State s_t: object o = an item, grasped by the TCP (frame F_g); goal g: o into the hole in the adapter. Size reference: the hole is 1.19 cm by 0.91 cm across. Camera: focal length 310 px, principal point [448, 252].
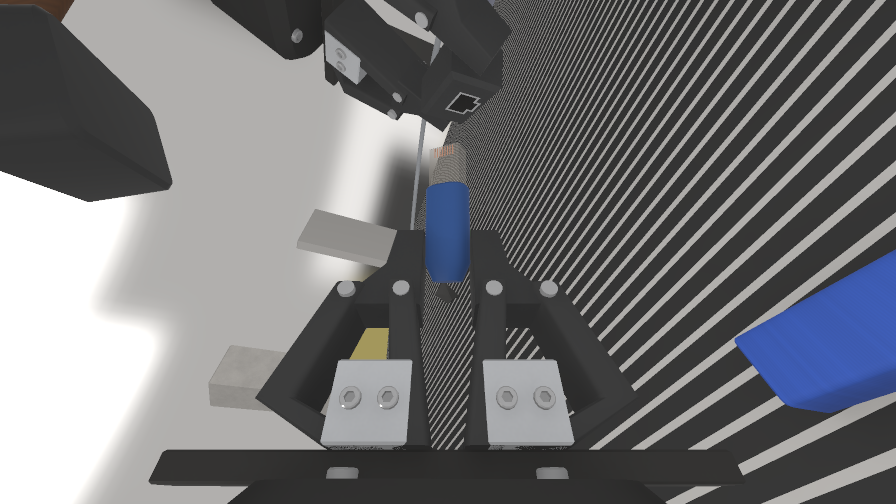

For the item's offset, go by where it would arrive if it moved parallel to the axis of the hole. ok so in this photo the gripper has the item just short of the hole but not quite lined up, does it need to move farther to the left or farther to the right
farther to the right
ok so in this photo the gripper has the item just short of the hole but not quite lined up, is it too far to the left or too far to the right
too far to the left
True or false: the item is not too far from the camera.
True
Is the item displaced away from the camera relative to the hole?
No
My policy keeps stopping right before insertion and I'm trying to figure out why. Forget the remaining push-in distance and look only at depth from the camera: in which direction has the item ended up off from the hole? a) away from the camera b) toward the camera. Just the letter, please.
b
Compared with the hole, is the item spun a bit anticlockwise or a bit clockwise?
clockwise
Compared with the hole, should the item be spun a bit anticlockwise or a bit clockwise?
anticlockwise
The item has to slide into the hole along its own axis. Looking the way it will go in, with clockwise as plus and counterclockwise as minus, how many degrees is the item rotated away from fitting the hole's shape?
+39.0°
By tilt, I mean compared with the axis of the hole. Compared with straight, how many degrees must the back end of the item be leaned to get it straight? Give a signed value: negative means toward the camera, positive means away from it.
+6.7°
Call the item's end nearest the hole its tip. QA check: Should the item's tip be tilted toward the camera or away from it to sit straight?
The tip should be tilted 6.7° toward the camera.
